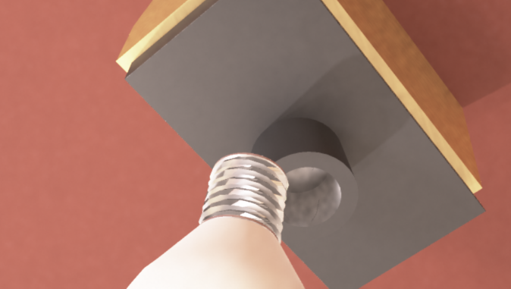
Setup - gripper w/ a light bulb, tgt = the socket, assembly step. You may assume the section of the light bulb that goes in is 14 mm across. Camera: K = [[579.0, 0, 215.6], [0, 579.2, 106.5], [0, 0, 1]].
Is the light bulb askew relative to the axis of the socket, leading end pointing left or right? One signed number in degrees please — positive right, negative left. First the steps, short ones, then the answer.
Leading end at [250, 176]
20 mm back along its center line: [230, 276]
If it were straight, that would be at [256, 246]
The difference has a component of 32.3 px left
At about 6.61 px/mm, that's 32.3 / 6.61 = 4.9 mm
Its tail end leans asin(4.9 / 20) = 14° that way, so its leading end points right
Answer: 14
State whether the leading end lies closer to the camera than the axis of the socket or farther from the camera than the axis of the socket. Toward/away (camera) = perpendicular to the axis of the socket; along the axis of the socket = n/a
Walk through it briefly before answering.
Leading end at [250, 176], socket at [305, 197]
Gap along the axis ≈ 18.4 mm
Pushed straight in, it lands at [246, 130]
Its miss has a component of 75.9 px closer to the camera
Scale that way ≈ 4.08 px/mm
Offset = 75.9 / 4.08 = 18.6 mm
Answer: closer
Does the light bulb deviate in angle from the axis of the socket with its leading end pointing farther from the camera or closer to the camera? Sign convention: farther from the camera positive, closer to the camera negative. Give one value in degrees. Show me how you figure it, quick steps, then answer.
Leading end at [250, 176]
20 mm back along its center line: [230, 276]
If it were straight, that would be at [256, 246]
The difference has a component of 32.5 px farther from the camera
At about 5.37 px/mm, that's 32.5 / 5.37 = 6.1 mm
Its tail end leans asin(6.1 / 20) = 18° that way, so its leading end points closer to the camera
Answer: -18
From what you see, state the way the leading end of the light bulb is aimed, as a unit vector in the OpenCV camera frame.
[0.19, -0.69, 0.70]
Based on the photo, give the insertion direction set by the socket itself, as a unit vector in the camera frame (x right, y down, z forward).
[0.01, -0.41, 0.91]
